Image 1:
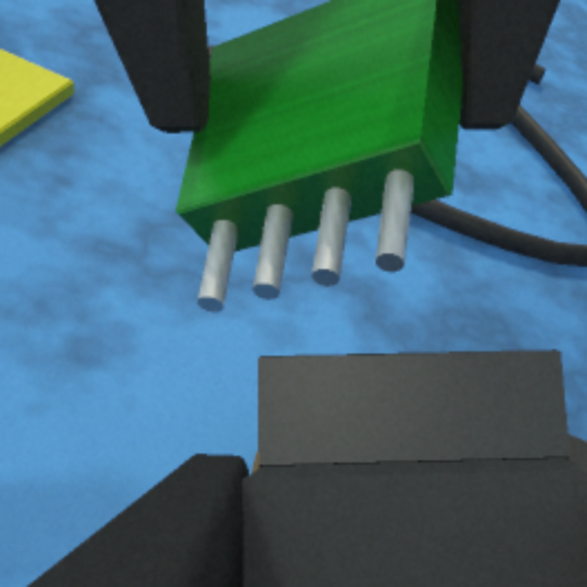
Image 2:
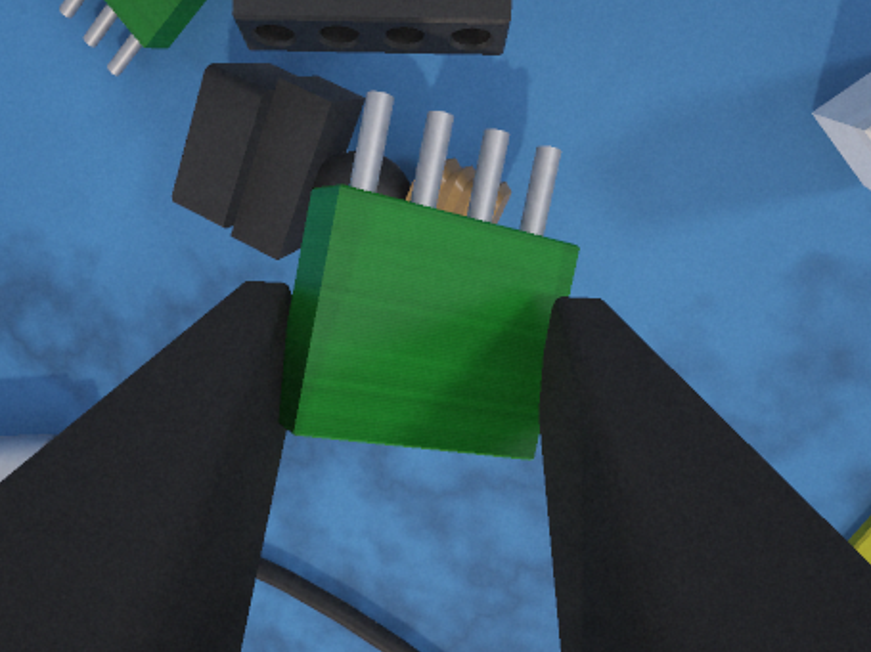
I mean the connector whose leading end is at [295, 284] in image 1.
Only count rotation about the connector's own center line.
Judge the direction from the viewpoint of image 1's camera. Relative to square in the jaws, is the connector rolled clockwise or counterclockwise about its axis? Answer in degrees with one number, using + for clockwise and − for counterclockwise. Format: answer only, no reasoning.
-28
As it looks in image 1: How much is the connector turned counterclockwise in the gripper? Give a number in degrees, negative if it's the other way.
28
